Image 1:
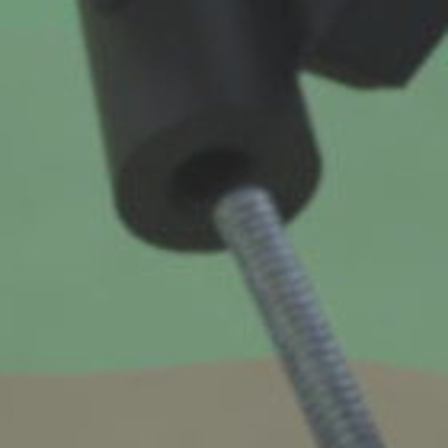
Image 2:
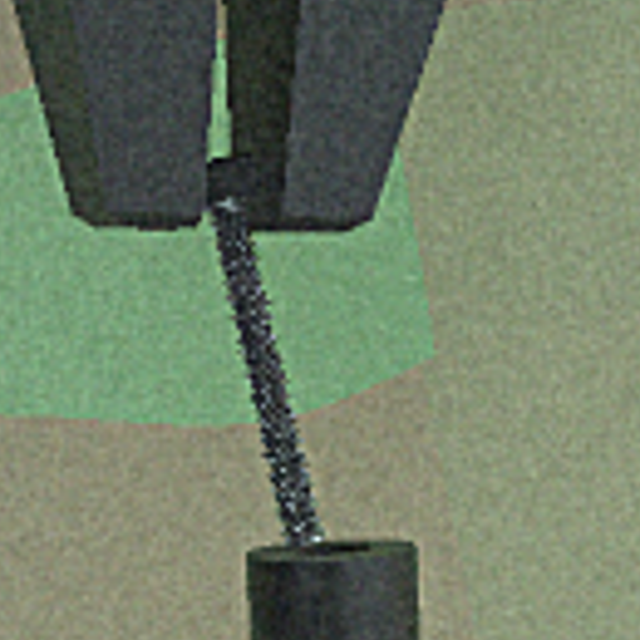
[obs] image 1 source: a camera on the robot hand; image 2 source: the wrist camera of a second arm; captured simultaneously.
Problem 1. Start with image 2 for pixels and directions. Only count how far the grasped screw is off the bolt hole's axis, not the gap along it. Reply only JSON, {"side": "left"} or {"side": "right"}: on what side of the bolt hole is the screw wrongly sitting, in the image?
{"side": "left"}

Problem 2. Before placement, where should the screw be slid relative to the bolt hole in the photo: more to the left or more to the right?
It should be slid more to the right.

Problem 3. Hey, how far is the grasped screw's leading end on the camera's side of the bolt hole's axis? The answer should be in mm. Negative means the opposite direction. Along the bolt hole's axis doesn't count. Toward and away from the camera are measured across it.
-0.7

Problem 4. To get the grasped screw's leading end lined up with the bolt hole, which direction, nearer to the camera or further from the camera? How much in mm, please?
nearer, 0.7 mm

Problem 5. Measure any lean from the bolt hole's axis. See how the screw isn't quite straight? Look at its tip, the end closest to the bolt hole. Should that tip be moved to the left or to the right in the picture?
Left
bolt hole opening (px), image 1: (217, 184)
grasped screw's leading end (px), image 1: (241, 205)
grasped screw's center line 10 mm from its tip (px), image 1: (311, 359)
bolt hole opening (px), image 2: (331, 549)
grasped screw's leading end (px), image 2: (305, 542)
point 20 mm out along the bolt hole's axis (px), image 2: (319, 230)
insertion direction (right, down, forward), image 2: [0.04, 1.00, 0.03]
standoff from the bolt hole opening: 0.4 mm
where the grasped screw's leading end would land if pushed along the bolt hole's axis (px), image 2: (305, 549)
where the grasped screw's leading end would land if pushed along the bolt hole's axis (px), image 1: (240, 199)

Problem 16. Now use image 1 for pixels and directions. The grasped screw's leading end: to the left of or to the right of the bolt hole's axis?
right

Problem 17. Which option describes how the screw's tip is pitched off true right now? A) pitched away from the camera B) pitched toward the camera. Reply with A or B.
B
